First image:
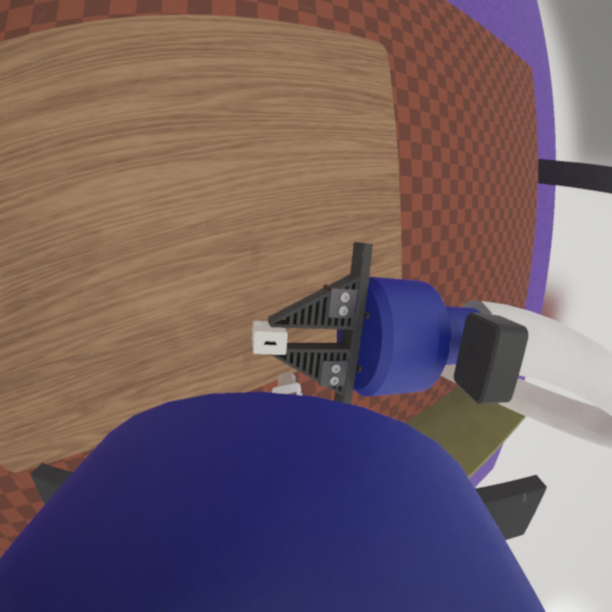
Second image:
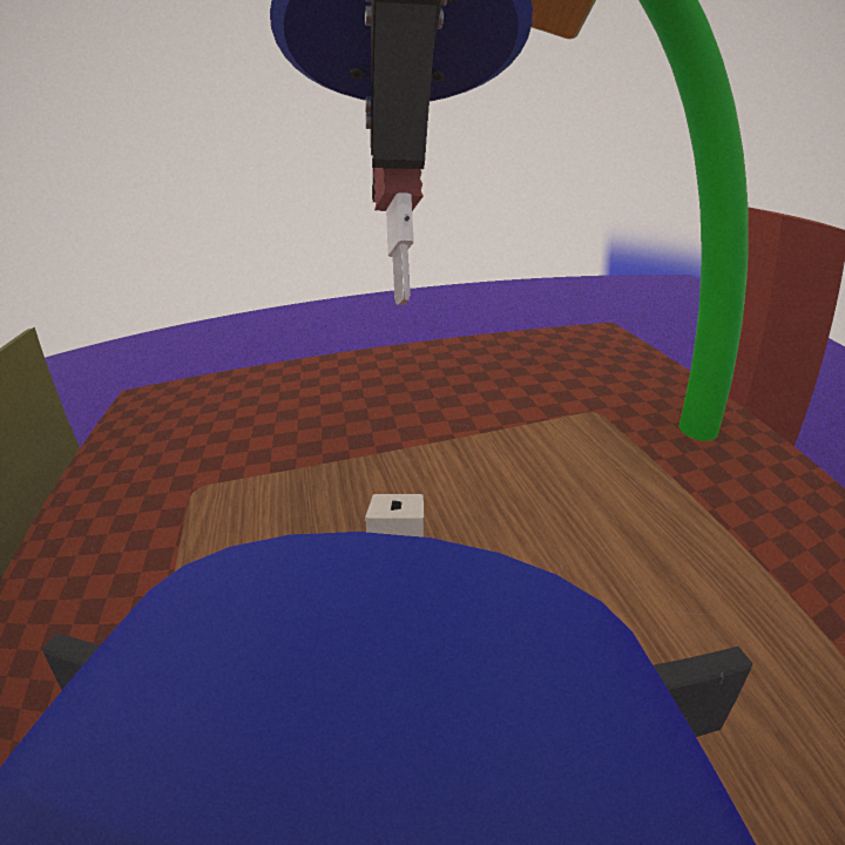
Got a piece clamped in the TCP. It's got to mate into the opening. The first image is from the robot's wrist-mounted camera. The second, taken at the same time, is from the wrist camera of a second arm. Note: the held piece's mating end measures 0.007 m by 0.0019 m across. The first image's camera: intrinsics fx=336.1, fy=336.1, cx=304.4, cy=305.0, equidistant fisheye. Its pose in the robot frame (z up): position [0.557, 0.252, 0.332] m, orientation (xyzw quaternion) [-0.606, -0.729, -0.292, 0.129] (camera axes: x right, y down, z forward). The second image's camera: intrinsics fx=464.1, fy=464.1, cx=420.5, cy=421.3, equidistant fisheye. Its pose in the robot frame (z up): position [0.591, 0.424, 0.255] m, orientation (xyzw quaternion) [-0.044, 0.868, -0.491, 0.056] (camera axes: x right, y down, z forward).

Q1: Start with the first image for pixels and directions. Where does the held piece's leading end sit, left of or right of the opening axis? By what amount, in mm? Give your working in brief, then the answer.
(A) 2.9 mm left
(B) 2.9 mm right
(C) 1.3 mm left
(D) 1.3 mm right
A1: Leading end at (286, 374), opening at (270, 343)
Gap along the axis ≈ 46.0 mm
Pushed straight in, it lands at (274, 340)
Its miss has a component of 5.3 px right
Scale that way ≈ 1.85 px/mm
Offset = 5.3 / 1.85 = 2.9 mm
=> B
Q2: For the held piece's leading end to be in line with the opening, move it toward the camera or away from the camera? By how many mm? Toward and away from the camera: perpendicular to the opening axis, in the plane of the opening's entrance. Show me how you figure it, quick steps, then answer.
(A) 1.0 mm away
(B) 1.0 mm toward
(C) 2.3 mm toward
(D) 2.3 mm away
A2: The first image: leading end at (286, 374), opening at (270, 343)
The second image: leading end at (403, 302), opening at (396, 505)
Let g be the gap along the axis, d the offset away from the first image's camera, and s the offset to the right in the first image
s ≈ 2.9 mm
In the first image it looks 14.2 mm out along the axis: 0.33 g + 0.94 d - 0.02 s = 14.2
In the second image it looks 42.9 mm out along the axis: 0.95 g - 0.09 d - 0.3 s = 42.9
Solving: g = 46.0 mm, d = -1.0 mm
=> A
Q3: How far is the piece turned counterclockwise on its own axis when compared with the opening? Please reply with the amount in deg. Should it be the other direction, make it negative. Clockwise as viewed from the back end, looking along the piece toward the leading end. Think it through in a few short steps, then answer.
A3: Across its leading end, its midline runs from (280, 375) to (292, 373)
Matched to the opening, that would run from (280, 374) to (292, 375)
So it's rolled about 19° counterclockwise
=> 19
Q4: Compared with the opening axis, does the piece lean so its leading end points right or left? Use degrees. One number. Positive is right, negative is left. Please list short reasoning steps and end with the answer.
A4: Leading end at (286, 374)
10 mm back along its center line: (286, 386)
If it were straight, that would be at (289, 385)
The difference has a component of 3.7 px left
At about 2.6 px/mm, that's 3.7 / 2.6 = 1.4 mm
Its back end leans asin(1.4 / 10) = 8° that way, so its leading end points right
=> 8
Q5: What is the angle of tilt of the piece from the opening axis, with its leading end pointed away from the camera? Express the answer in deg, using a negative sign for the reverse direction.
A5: 0
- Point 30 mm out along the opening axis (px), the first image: (276, 364)
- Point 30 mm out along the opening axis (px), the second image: (395, 375)
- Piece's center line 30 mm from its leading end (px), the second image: (397, 181)
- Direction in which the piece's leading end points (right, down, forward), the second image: [0.06, 1.00, 0.01]
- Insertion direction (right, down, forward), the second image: [0.00, 0.99, 0.14]
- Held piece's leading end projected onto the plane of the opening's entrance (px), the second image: (404, 508)
